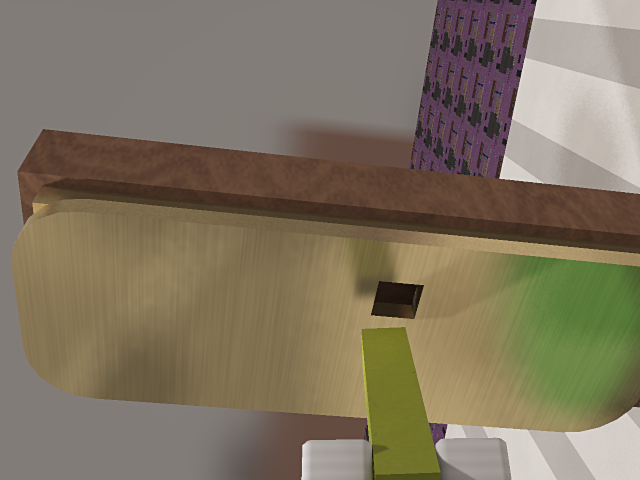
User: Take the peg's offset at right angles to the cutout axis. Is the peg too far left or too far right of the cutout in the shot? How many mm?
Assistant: Left, 4 mm
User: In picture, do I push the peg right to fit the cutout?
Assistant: Yes
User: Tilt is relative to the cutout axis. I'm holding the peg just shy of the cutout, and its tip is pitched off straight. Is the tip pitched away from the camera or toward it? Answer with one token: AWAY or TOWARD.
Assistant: AWAY
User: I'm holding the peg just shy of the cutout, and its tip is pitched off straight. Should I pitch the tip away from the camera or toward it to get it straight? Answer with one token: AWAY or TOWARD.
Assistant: TOWARD
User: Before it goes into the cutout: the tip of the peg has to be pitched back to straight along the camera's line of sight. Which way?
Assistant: Toward the lens
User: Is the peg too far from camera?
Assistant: Yes
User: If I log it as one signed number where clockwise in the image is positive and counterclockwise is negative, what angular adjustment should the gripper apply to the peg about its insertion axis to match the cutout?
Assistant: 11°
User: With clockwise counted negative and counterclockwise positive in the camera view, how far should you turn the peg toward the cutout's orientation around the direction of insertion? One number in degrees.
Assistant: -11°
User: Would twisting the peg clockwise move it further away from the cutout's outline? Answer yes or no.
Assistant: No
